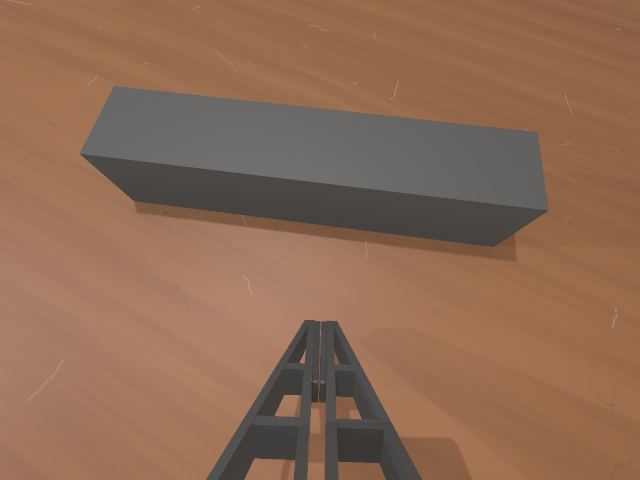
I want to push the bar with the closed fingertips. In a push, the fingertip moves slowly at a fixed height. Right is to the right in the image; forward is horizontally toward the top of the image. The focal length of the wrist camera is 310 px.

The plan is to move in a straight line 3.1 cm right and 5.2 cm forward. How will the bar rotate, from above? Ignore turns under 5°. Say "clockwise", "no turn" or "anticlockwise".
anticlockwise

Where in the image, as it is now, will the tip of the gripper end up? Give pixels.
(411, 172)

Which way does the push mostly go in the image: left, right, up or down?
up

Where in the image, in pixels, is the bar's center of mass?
(313, 170)

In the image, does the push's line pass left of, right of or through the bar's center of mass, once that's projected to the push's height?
Right of it

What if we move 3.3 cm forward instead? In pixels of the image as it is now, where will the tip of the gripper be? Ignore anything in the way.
(320, 222)
